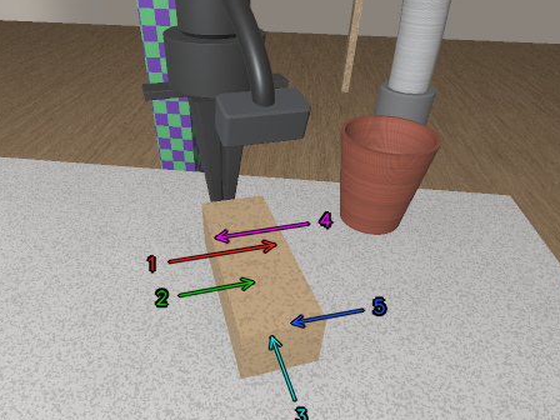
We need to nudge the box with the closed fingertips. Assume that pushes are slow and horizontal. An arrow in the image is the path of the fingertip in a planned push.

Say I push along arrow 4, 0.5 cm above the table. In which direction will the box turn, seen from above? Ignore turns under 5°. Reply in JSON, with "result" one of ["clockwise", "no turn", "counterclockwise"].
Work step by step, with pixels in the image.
The push goes from (308, 223) to (216, 237).
In the image, it goes mostly left.
The center of mass is at (253, 273). Projected to the push's height, it's at (252, 288).
The push's line passes above the center of mass.
Pushing left, above the center of mass, turns it counterclockwise.
Answer: {"result": "counterclockwise"}
